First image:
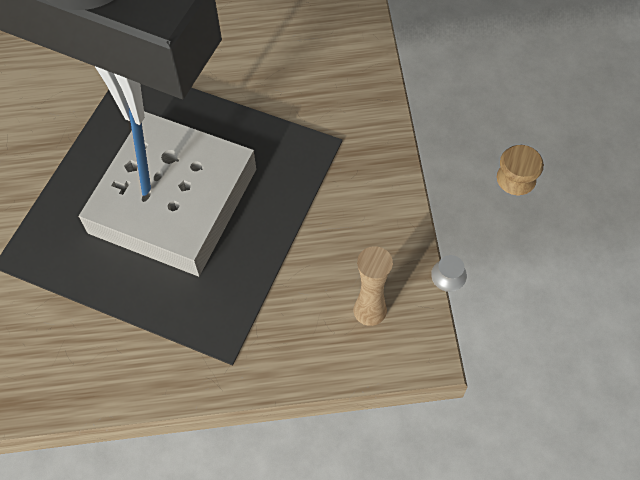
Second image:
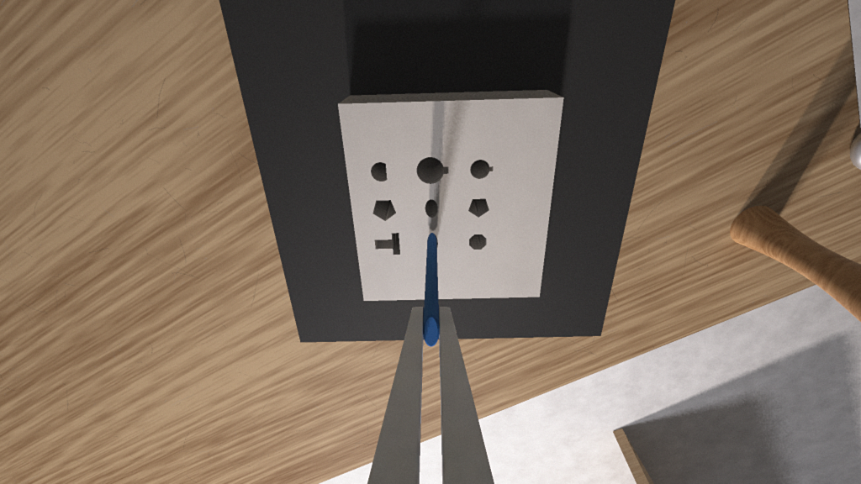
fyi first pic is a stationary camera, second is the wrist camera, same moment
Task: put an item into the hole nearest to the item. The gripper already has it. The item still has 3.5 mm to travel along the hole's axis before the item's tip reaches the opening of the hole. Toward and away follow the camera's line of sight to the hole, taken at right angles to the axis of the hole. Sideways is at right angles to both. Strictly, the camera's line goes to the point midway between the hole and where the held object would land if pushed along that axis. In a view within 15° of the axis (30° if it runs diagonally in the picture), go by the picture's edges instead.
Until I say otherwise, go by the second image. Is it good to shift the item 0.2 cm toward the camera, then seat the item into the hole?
Not yet. That move goes the wrong way. Swing the item's tail end 10° away from the camera, pivoting on its tip. Move the item 0.2 cm away from the camera. Then slide it straight in.
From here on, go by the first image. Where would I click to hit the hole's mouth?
[146, 195]
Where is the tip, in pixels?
[146, 191]
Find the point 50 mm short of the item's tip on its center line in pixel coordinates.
[139, 146]
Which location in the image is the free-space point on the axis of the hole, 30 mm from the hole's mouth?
[138, 175]
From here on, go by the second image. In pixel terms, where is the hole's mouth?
[432, 243]
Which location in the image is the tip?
[432, 242]
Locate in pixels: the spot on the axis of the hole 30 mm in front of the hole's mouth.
[432, 273]
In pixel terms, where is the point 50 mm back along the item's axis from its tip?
[431, 279]
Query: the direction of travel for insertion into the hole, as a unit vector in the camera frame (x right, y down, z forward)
[0.00, -0.47, 0.88]
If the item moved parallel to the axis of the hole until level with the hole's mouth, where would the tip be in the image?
[432, 239]
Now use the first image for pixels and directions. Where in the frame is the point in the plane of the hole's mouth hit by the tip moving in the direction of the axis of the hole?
[147, 193]
